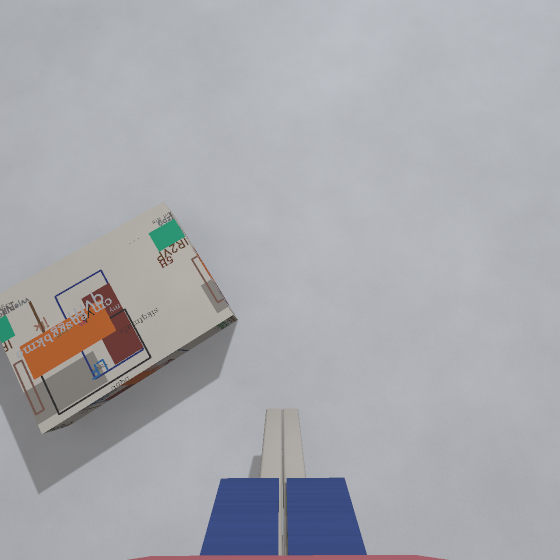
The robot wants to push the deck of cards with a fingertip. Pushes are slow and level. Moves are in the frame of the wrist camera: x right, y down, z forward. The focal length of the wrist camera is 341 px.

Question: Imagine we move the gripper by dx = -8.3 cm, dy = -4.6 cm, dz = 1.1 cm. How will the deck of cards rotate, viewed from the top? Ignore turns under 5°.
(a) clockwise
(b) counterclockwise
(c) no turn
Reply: c

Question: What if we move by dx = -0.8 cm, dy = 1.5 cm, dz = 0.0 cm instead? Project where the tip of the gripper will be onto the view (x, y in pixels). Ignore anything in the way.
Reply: (264, 453)

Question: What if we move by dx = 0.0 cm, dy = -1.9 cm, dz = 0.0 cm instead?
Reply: (282, 378)

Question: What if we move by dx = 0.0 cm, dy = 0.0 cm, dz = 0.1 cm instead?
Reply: (282, 419)
